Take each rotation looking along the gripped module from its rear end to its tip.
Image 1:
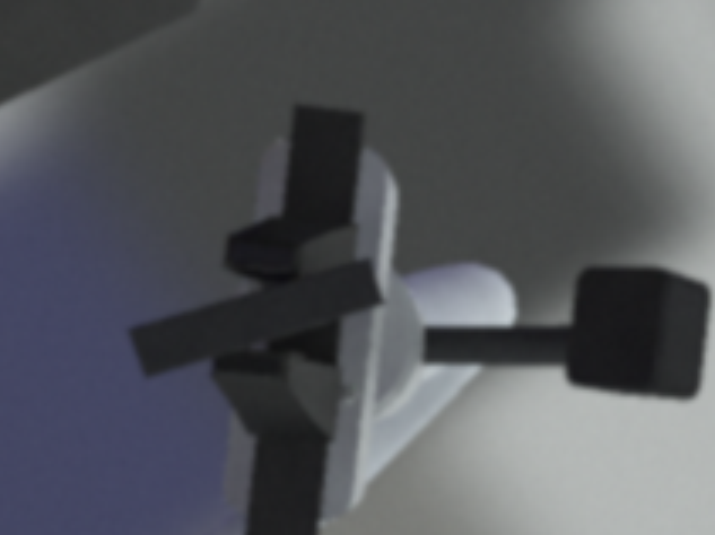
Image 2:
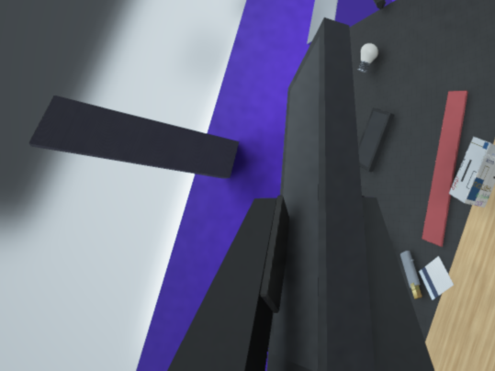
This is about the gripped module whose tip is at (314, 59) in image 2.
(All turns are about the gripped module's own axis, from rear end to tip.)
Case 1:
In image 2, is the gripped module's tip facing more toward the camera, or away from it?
Away
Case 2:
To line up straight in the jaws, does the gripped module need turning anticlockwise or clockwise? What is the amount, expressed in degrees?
25° anticlockwise
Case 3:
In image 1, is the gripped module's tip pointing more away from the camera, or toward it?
Toward
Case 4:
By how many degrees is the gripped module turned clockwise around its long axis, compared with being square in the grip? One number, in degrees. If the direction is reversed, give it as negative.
+25
